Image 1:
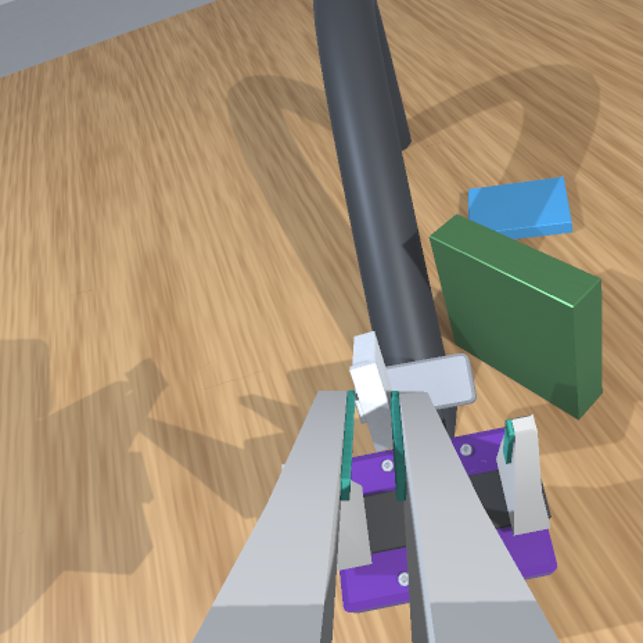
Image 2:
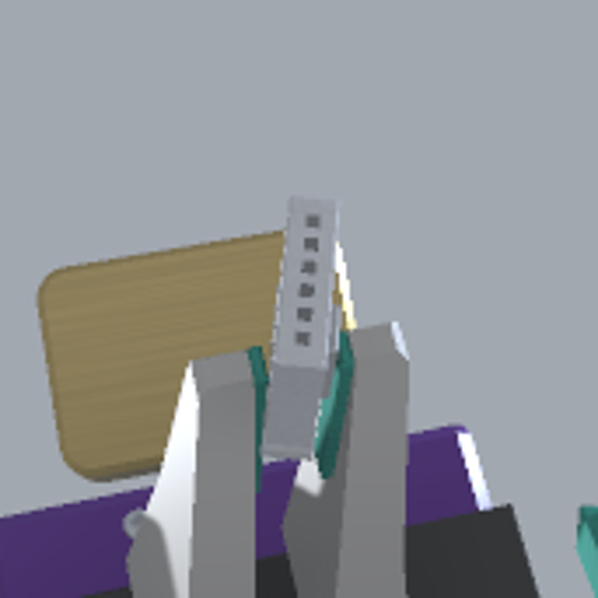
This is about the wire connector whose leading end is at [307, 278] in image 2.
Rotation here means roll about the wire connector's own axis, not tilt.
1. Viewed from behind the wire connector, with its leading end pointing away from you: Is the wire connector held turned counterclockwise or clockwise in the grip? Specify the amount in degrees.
17.6° counterclockwise

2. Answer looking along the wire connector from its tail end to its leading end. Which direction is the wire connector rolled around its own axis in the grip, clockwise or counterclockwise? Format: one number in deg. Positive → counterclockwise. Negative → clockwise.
17.6
